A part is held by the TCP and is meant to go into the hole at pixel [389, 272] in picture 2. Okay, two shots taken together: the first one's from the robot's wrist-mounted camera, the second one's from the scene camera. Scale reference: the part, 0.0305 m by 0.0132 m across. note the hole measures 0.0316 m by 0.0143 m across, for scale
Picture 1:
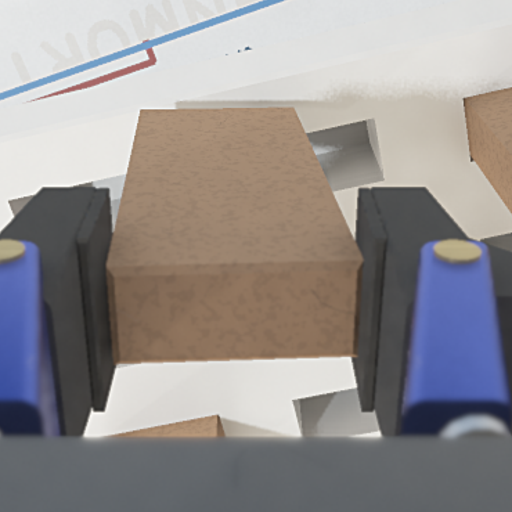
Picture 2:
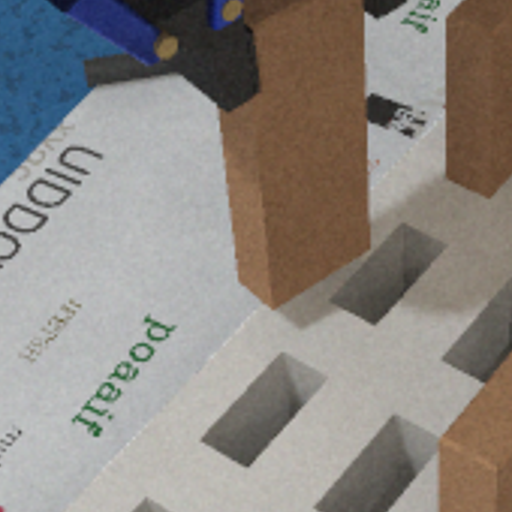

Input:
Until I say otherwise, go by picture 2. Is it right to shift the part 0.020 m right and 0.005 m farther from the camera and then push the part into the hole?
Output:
No. Swing the part's rear end 4° closer to the camera, pivoting on its leading end. Turn it 13° counterclockwise, as seen from its rear end. Then make that move, and slide it straight in.
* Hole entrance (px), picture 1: (307, 165)
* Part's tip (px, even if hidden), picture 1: (217, 139)
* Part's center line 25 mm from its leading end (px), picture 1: (221, 177)
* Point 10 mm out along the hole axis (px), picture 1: (310, 181)
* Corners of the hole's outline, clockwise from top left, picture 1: (228, 150), (374, 118), (385, 180), (244, 211)
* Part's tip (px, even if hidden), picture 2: (305, 268)
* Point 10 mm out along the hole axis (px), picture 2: (387, 245)
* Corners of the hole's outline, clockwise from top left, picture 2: (401, 221), (448, 244), (375, 326), (328, 301)
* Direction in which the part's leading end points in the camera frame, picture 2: [0.04, 0.64, 0.76]
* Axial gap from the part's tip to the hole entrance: 0.009 m
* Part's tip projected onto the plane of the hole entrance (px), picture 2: (307, 293)
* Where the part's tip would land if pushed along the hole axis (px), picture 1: (219, 126)
